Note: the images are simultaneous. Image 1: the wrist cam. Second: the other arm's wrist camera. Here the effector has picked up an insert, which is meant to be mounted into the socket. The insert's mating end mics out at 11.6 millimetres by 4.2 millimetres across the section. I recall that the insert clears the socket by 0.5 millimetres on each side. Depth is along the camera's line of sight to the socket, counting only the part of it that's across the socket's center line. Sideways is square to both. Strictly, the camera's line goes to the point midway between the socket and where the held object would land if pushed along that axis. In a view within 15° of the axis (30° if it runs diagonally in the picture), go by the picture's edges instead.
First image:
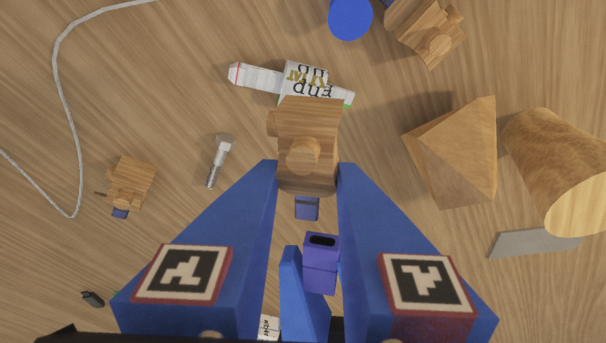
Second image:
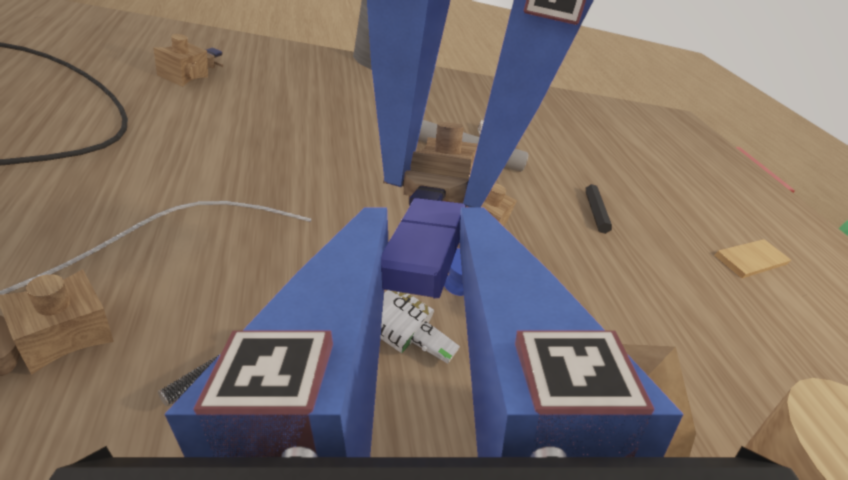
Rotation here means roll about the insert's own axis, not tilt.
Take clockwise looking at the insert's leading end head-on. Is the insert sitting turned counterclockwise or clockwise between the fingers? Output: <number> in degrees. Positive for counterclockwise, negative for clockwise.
+8
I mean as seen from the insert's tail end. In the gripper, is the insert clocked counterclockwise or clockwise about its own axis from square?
clockwise
